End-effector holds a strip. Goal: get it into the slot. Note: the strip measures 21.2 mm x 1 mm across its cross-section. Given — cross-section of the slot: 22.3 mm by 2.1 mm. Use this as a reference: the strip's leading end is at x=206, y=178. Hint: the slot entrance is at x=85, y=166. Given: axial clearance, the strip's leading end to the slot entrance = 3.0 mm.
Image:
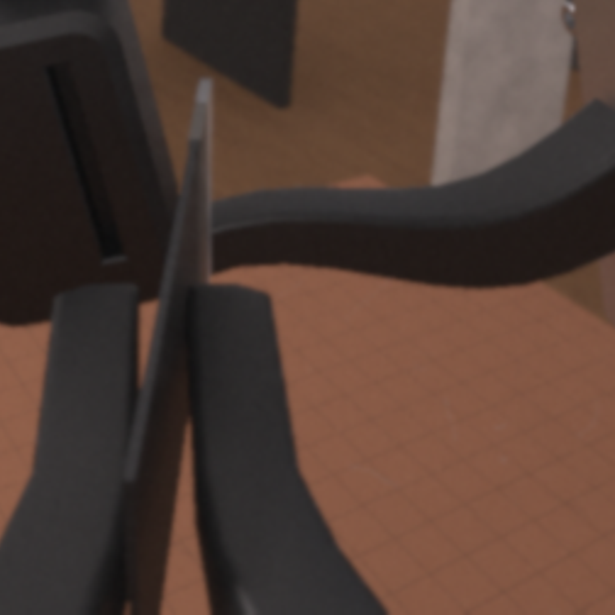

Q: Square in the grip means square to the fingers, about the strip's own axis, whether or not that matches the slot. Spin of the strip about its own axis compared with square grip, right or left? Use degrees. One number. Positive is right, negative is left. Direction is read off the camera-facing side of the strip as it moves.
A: 0

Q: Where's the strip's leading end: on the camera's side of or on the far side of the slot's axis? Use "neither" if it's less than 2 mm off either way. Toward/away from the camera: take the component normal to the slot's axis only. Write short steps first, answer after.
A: Tip at x=206, y=178, slot at x=85, y=166
Gap along the axis ≈ 3.0 mm
Pushed straight in, it lands at x=204, y=161
Its miss has a component of 6.4 px towards the camera
Scale that way ≈ 8.89 px/mm
Offset = 6.4 / 8.89 = 0.7 mm
Answer: neither

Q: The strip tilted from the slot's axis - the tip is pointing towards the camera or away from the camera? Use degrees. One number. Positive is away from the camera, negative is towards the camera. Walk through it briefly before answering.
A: If it were straight, the strip would be seen about 33° from end-on
It's seen about 35° from end-on
Its tail end leans 35 - 33 = 2° away from the camera, so its tip points towards the camera
Answer: -2

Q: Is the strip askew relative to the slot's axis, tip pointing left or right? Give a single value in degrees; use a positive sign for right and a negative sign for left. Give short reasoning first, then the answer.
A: Tip at x=206, y=178
30 mm back along its center line: x=164, y=432
If it were straight, that would be at x=228, y=426
The difference has a component of 63.7 px left
At about 14.8 px/mm, that's 63.7 / 14.8 = 4.3 mm
Its tail end leans asin(4.3 / 30) = 8° that way, so its tip points right
Answer: +8

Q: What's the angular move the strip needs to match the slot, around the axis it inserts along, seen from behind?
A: 12 degrees counterclockwise

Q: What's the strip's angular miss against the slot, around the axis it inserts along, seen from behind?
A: 12 degrees clockwise
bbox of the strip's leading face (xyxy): [200, 79, 211, 270]
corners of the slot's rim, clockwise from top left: x=44, y=69, x=66, y=64, x=124, y=257, x=103, y=261
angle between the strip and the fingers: 8°
